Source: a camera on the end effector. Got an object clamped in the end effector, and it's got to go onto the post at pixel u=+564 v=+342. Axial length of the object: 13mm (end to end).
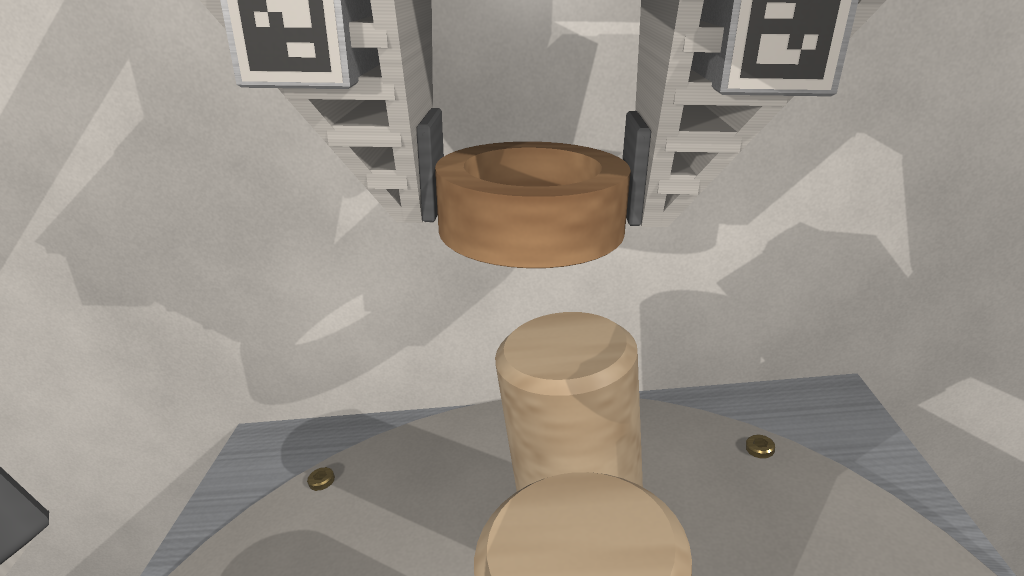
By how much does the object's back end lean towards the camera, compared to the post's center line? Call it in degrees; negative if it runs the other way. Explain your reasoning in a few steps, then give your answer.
Leading end at (531, 229)
10 mm back along its center line: (532, 179)
If it were straight, that would be at (525, 180)
The difference has a component of 0.1 px further from the camera
At about 1.65 px/mm, that's 0.1 / 1.65 = 0.1 mm
Its back end leans asin(0.1 / 10) = 1° that way, so its leading end points nearer to the camera
So: -1

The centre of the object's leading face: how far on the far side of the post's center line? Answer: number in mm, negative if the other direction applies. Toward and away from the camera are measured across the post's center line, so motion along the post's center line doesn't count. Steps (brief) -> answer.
Leading end at (531, 229), post at (564, 342)
Gap along the axis ≈ 13.5 mm
Pushed straight on, it lands at (538, 291)
Its miss has a component of 54.1 px further from the camera
Scale that way ≈ 2.67 px/mm
Offset = 54.1 / 2.67 = 20.3 mm
So: 20.3

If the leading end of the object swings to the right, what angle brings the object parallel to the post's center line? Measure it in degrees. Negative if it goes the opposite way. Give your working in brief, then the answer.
Leading end at (531, 229)
10 mm back along its center line: (532, 179)
If it were straight, that would be at (525, 180)
The difference has a component of 6.9 px to the right
At about 5.38 px/mm, that's 6.9 / 5.38 = 1.3 mm
Its back end leans asin(1.3 / 10) = 7° that way, so its leading end points to the left
So: 7

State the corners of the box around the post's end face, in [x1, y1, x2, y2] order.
[504, 311, 626, 379]

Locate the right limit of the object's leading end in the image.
(623, 230)

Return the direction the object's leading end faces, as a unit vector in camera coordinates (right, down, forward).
[-0.01, 0.89, 0.46]
